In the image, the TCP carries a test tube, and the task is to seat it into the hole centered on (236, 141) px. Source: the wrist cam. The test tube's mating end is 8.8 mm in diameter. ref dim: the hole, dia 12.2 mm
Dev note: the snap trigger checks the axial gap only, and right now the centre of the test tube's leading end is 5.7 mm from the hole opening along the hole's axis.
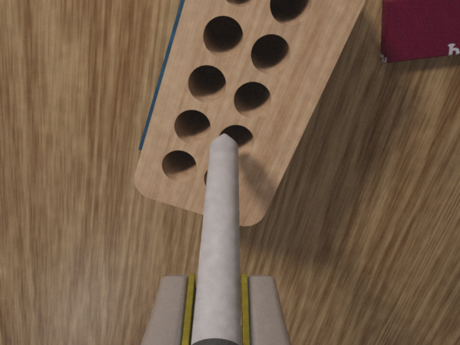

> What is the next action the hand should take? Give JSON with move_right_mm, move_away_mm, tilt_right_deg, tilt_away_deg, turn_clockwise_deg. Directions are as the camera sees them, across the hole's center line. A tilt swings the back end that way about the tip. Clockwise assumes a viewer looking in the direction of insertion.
{"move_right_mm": 3.8, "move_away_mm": 4.1, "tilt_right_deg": 0, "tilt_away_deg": -6, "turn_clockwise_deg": 0}
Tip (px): (224, 136)
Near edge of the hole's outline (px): (236, 124)
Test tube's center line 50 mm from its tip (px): (220, 242)
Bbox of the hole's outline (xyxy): [218, 124, 253, 157]
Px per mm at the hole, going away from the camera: 2.7
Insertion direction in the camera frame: [0.01, -0.46, 0.89]
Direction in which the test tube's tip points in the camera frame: [0.01, -0.55, 0.83]
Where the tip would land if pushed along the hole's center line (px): (224, 130)
